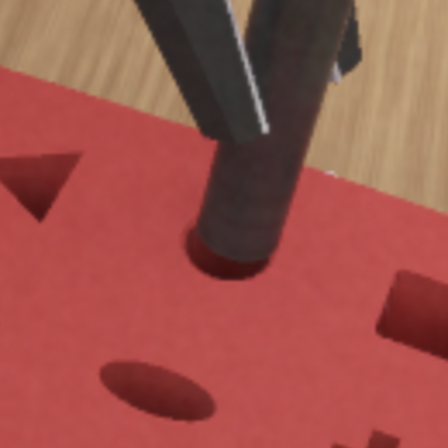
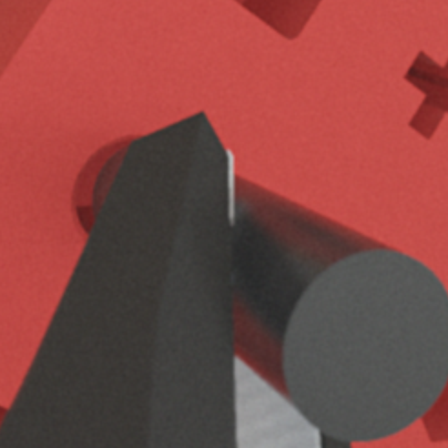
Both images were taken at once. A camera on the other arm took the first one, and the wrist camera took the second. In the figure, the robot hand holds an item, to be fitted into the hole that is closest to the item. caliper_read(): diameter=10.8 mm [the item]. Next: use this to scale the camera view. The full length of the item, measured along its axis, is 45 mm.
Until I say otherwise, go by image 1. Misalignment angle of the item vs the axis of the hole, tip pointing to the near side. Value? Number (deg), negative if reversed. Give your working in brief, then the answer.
Tip at (238, 231)
30 mm back along its center line: (292, 39)
If it were straight, that would be at (268, 56)
The difference has a component of 23.0 px to the far side
At about 5.96 px/mm, that's 23.0 / 5.96 = 3.9 mm
Its tail end leans asin(3.9 / 30) = 7° that way, so its tip points to the near side
So: 7

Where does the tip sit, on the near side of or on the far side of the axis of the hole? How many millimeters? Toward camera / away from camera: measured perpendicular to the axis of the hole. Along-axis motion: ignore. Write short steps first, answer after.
Image 1: tip at (238, 231), hole at (228, 244)
Image 2: tip at (148, 197), hole at (132, 196)
Let g be the gap along the axis, d the offset away from image 1's camera, and s the offset to the right in image 1
s ≈ 0.9 mm
In image 1 it looks 1.8 mm out along the axis: 0.65 g + 0.76 d = 1.8
In image 2 it looks 1.2 mm out along the axis: 0.45 g - 0.84 d - 0.31 s = 1.2
Solving: g = 3.0 mm, d = -0.2 mm
So: near side, 0.2 mm

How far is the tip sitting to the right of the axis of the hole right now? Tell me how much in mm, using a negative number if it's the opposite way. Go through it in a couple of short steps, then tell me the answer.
Tip at (238, 231), hole at (228, 244)
Gap along the axis ≈ 3.0 mm
Pushed straight in, it lands at (235, 246)
Its miss has a component of 7.3 px right
Scale that way ≈ 7.93 px/mm
Offset = 7.3 / 7.93 = 0.9 mm
So: 0.9

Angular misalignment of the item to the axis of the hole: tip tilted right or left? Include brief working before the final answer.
Tip at (238, 231)
30 mm back along its center line: (292, 39)
If it were straight, that would be at (268, 56)
The difference has a component of 20.8 px right
At about 9.04 px/mm, that's 20.8 / 9.04 = 2.3 mm
Its tail end leans asin(2.3 / 30) = 4° that way, so its tip points left
So: left
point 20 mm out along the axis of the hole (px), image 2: (221, 270)
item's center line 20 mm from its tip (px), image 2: (221, 245)
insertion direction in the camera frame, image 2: [-0.43, -0.17, 0.89]
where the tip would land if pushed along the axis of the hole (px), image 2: (137, 188)
